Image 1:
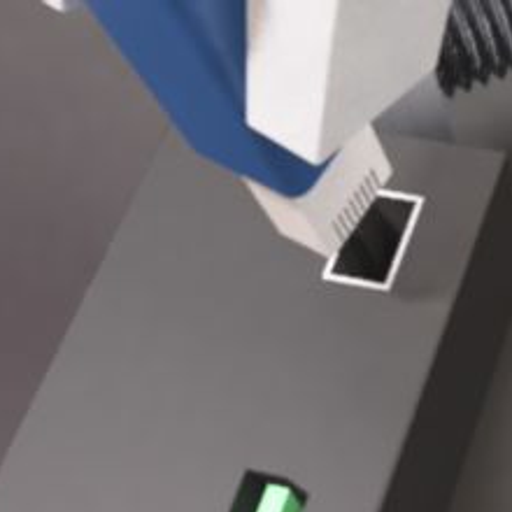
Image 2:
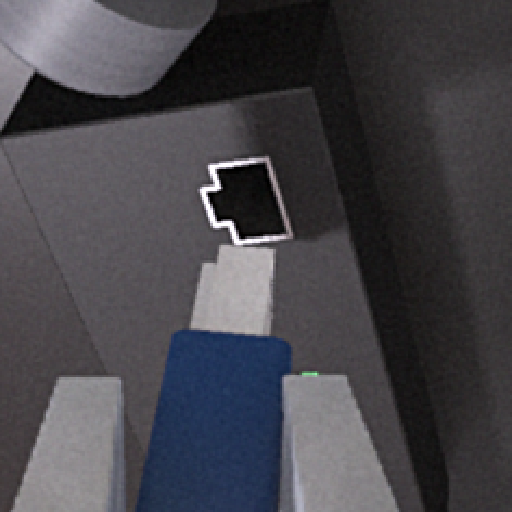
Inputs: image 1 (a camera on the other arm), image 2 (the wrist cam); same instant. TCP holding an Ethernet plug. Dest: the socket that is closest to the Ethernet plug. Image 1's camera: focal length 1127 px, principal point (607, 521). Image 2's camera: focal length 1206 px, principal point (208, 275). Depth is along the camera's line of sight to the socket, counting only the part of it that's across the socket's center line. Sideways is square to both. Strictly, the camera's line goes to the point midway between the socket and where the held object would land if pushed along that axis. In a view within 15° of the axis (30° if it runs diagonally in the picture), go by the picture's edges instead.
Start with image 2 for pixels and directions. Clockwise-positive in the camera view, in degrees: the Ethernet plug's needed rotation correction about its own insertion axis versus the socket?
-16.4°
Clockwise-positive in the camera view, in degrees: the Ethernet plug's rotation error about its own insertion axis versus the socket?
16.4°
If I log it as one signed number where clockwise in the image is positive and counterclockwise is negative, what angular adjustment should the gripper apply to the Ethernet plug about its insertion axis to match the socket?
-16.4°
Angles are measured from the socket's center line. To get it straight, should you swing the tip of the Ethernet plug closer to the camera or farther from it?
farther
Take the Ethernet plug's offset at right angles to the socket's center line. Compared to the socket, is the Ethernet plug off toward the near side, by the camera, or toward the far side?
Toward the far side, 3 mm.
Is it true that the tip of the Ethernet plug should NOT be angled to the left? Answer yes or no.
yes
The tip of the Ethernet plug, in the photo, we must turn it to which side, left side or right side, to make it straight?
right
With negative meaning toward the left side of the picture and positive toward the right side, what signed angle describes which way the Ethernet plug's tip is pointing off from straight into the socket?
-3.1°
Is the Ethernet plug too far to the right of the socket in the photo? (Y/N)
Y
